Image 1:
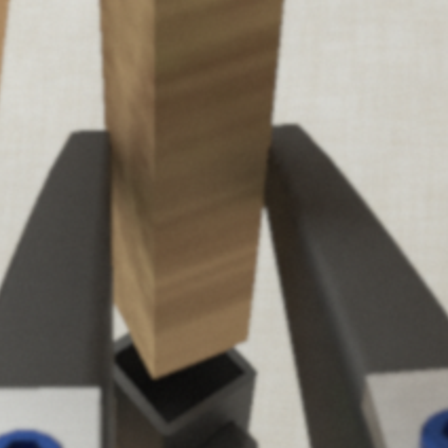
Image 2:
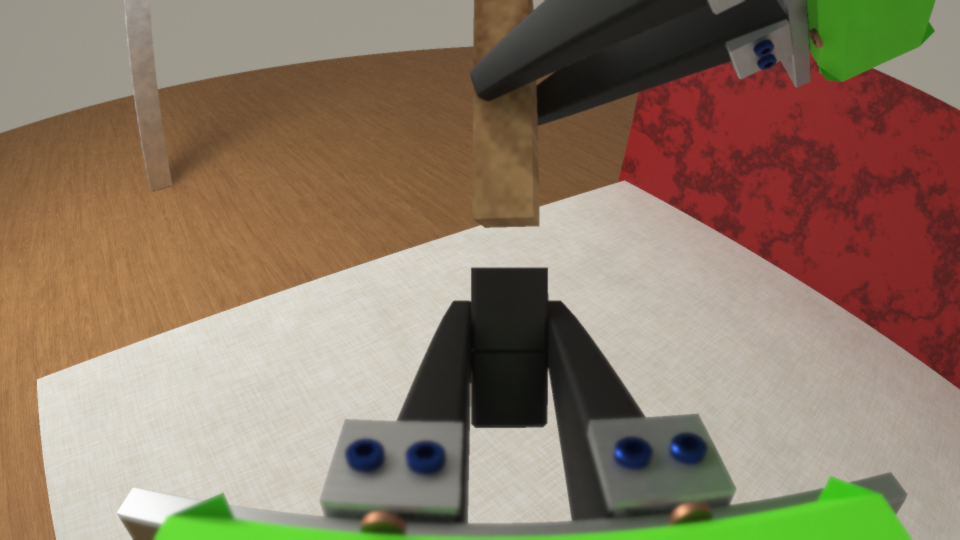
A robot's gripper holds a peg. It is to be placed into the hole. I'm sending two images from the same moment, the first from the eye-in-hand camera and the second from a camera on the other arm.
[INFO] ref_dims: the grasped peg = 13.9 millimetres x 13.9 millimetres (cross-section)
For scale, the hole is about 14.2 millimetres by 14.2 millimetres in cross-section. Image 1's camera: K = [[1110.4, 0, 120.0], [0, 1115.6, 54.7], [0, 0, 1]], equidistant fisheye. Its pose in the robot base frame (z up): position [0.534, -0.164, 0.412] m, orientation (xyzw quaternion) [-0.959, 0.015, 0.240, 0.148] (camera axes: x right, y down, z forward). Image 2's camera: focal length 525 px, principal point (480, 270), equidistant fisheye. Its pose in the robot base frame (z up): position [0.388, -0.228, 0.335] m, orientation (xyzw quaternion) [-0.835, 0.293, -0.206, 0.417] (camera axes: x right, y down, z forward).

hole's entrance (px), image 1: (177, 365)
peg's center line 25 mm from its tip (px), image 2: (506, 124)
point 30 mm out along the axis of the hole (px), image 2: (507, 147)
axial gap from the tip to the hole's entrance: 11 mm
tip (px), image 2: (507, 222)
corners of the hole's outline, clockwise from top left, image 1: (108, 356), (186, 309), (246, 372), (167, 425)
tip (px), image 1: (179, 320)
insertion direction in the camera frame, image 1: [0.02, 0.75, 0.67]
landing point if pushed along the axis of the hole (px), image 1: (177, 364)
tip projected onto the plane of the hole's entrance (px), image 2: (507, 269)
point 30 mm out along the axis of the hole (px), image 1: (180, 234)
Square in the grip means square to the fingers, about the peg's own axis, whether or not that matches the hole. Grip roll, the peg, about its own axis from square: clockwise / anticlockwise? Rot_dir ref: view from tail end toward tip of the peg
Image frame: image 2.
anticlockwise
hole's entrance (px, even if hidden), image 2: (507, 269)
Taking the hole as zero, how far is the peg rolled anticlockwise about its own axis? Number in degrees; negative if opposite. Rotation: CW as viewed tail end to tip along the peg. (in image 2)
-12
